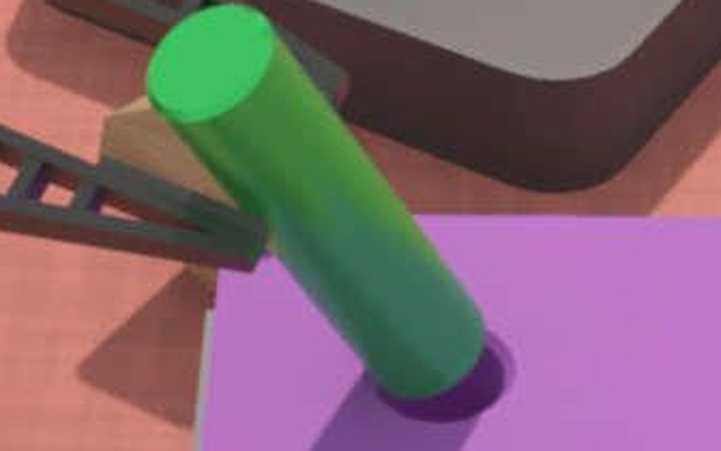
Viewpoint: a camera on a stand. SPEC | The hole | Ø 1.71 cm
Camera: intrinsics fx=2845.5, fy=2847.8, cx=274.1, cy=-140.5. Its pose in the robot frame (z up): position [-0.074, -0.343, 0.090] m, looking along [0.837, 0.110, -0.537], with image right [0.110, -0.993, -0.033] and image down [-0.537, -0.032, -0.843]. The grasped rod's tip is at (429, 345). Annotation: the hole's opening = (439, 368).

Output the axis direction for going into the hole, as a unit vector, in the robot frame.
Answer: [0.00, 0.00, -1.00]

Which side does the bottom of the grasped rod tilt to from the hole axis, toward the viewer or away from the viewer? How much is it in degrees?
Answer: Away, 14 degrees

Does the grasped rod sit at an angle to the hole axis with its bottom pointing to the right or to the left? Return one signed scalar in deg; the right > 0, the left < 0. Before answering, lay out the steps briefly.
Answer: Bottom at (429, 345)
50 mm back along its center line: (257, 124)
If it were straight, that would be at (428, 27)
The difference has a component of 169.9 px to the left
At about 8.52 px/mm, that's 169.9 / 8.52 = 19.9 mm
Its upper end leans asin(19.9 / 50) = 23° that way, so its bottom points to the right
=> 23

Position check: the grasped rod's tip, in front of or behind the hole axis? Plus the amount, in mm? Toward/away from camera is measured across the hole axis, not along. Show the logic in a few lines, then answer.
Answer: Bottom at (429, 345), hole at (439, 368)
Gap along the axis ≈ 3.5 mm
Pushed straight in, it lands at (429, 366)
Its miss has a component of 2.6 px away from the viewer
Scale that way ≈ 5.36 px/mm
Offset = 2.6 / 5.36 = 0.5 mm
=> Behind, 0.5 mm

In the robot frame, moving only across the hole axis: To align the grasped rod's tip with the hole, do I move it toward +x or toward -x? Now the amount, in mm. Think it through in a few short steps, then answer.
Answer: Move to the right ≈ 1.2 mm, along [0.06, -1.00, 0.00]
Move away from the viewer ≈ -0.5 mm, along [1.00, 0.06, 0.00]
x: 1.2 × 0.06 + -0.5 × 1.0 = -0.4 mm
=> -x, 0.4 mm

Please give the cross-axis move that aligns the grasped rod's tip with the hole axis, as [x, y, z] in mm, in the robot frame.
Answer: [-0.4, -1.2, 0.0]

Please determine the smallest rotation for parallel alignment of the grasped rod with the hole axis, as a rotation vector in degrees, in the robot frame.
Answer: [23, 15, 0]

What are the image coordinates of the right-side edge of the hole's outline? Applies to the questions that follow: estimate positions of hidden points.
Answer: (505, 369)

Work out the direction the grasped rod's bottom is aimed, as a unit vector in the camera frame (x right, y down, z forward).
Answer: [0.44, 0.62, 0.65]
